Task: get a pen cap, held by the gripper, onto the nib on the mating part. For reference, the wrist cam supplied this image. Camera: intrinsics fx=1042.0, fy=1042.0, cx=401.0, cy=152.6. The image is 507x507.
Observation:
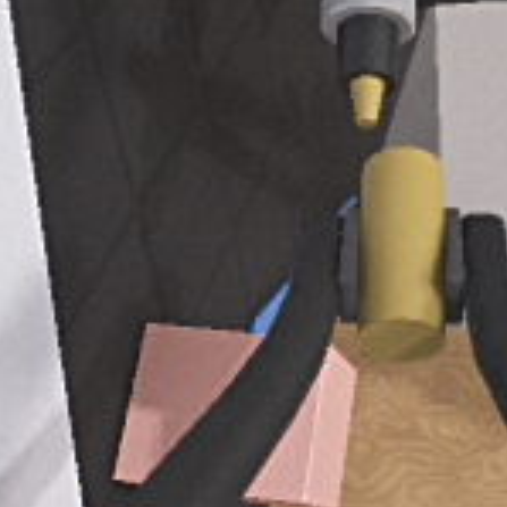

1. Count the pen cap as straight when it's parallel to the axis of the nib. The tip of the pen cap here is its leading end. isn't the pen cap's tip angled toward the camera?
no
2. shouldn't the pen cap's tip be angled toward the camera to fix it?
yes
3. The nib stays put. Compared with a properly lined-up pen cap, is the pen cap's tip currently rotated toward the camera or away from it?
The tip is rotated 13° away from the camera.
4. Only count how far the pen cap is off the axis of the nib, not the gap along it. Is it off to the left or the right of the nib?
right
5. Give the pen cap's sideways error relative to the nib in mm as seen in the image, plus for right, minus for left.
+6 mm
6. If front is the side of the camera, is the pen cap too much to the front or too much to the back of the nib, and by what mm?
Too much to the back, 12 mm.
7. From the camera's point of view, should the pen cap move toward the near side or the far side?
Toward the near side.
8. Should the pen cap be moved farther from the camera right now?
No
